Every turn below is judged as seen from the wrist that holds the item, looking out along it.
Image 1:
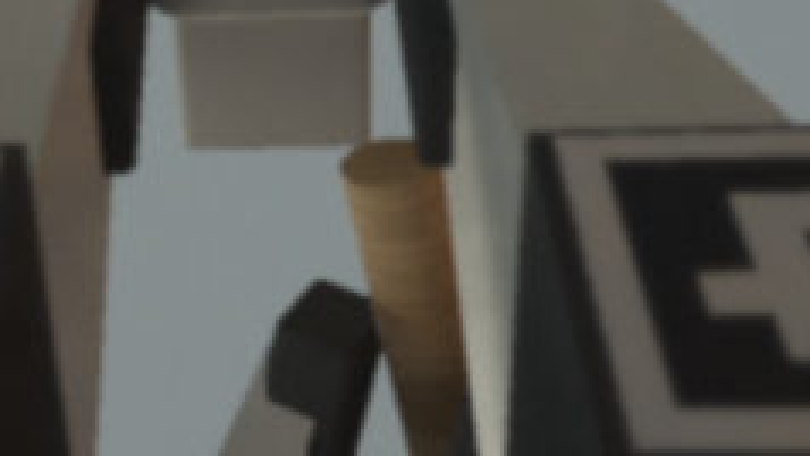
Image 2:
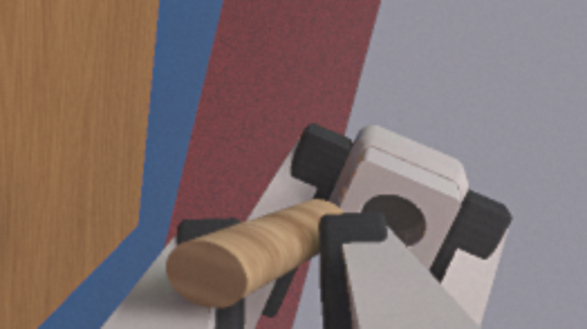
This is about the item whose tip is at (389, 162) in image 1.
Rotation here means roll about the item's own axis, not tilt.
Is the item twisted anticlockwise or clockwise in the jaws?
clockwise
